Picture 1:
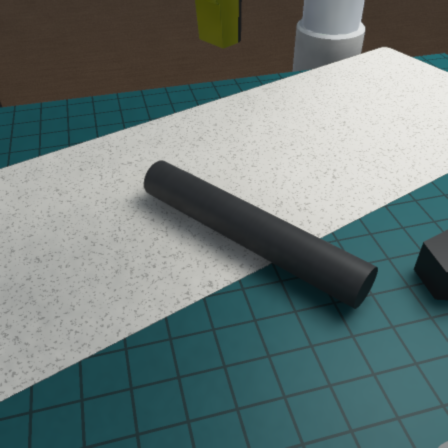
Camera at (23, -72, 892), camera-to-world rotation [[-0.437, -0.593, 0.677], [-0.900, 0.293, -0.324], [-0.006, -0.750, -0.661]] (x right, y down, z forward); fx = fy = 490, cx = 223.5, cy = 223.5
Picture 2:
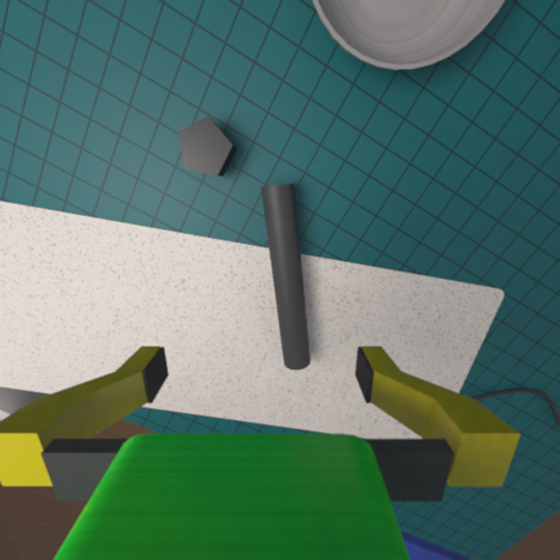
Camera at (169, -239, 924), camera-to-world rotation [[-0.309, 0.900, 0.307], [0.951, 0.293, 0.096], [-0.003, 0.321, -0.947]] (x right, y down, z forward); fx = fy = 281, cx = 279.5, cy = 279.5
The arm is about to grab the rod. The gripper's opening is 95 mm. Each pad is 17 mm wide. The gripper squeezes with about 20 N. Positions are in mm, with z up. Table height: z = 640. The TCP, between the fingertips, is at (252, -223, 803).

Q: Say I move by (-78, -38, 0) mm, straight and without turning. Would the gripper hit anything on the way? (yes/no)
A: no

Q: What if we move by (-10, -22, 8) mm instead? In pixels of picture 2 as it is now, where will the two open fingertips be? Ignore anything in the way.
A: (117, 340) and (324, 339)

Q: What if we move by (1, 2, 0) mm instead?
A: (170, 363) and (358, 363)

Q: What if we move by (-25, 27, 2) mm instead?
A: (232, 335) and (430, 335)

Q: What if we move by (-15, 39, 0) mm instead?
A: (250, 357) and (440, 356)

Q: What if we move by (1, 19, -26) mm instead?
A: (215, 345) and (374, 345)
